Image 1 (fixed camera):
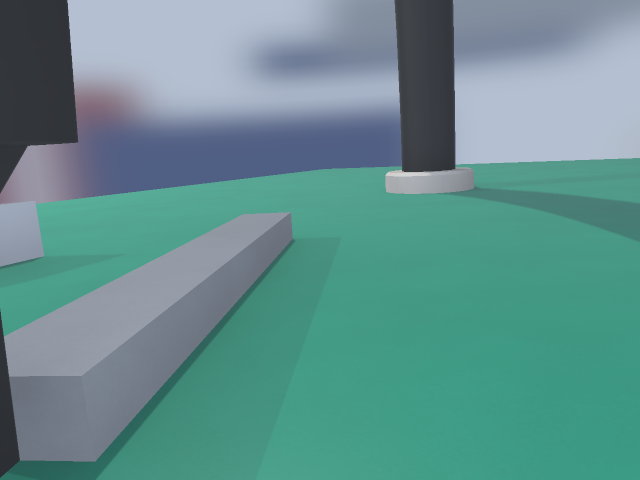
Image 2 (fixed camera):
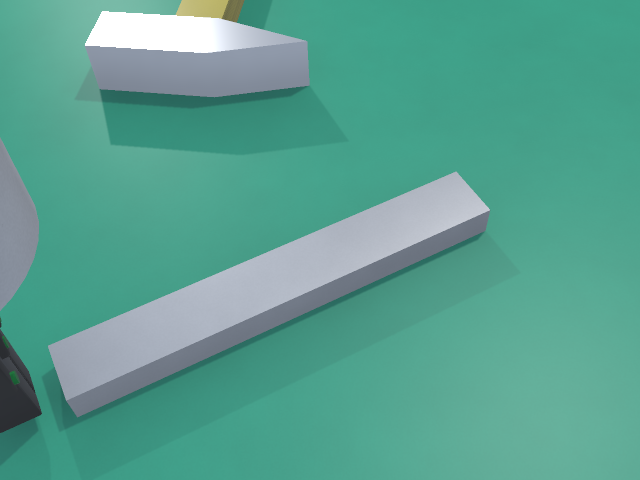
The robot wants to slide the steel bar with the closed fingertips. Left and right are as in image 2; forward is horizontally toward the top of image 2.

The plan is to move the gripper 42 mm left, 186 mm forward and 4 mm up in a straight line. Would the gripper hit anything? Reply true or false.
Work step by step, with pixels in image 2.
Path of the gripper's tip: (14, 400) to (22, 79)
Height above the table: 8 mm to 12 mm
Nothing is in the way.
Answer: false
